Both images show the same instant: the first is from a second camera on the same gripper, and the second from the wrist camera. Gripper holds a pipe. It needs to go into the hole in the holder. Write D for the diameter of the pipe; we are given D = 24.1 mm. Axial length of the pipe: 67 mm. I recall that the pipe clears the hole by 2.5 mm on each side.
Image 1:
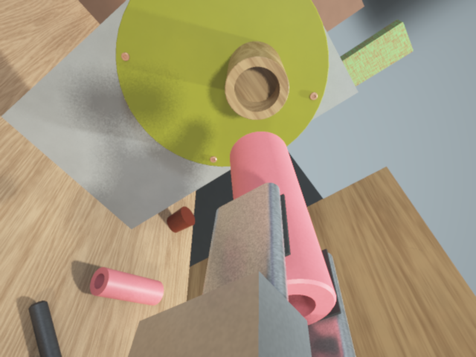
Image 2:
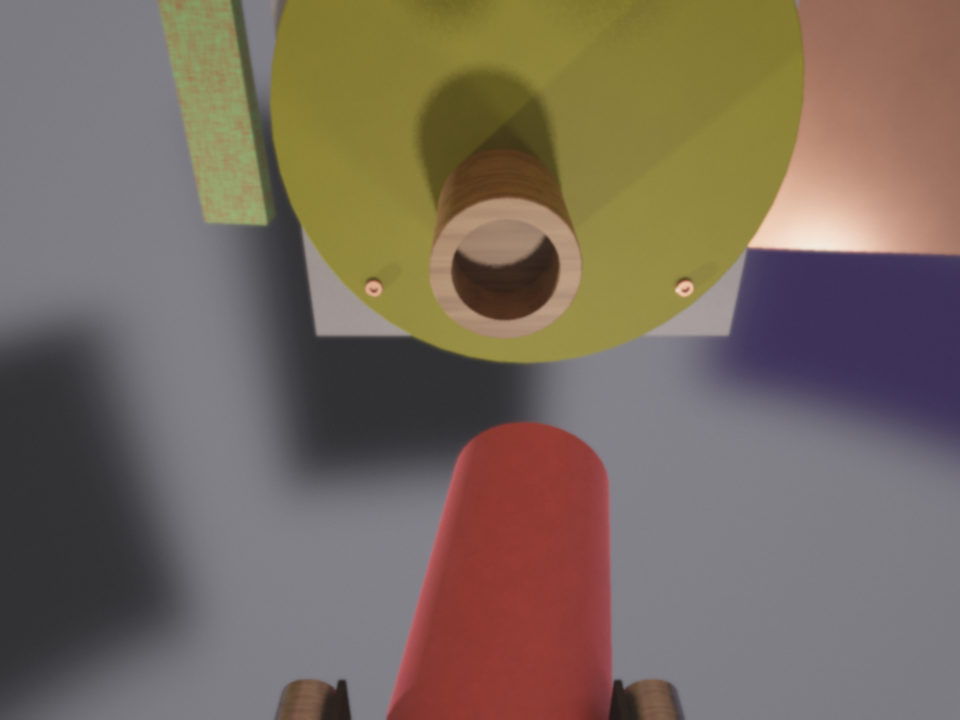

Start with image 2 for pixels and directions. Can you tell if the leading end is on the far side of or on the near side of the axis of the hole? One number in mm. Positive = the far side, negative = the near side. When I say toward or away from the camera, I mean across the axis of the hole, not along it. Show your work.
Image 2: leading end at (530, 485), hole at (505, 272)
Image 1: leading end at (258, 156), hole at (256, 90)
Let g be the gap along the axis, d the offset away from image 2's camera, and s the offset to the right in image 2
s ≈ 1.2 mm
In image 2 it looks 33.1 mm out along the axis: 0.4 g + 0.92 d - 0.01 s = 33.1
In image 1 it looks 26.5 mm out along the axis: 0.31 g - 0.53 d - 0.79 s = 26.5
Solving: g = 86.1 mm, d = -1.4 mm
=> -1.4

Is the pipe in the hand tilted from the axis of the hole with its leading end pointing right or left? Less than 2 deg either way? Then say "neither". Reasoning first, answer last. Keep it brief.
Leading end at (530, 485)
30 mm back along its center line: (508, 653)
If it were straight, that would be at (546, 655)
The difference has a component of 37.4 px left
At about 8.46 px/mm, that's 37.4 / 8.46 = 4.4 mm
Its back end leans asin(4.4 / 30) = 8° that way, so its leading end points right
=> Right
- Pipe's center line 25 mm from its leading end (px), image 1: (267, 197)
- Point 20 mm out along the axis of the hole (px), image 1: (258, 101)
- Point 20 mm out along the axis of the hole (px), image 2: (508, 305)
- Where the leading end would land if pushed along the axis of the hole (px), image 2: (509, 265)
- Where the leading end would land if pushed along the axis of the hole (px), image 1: (253, 90)
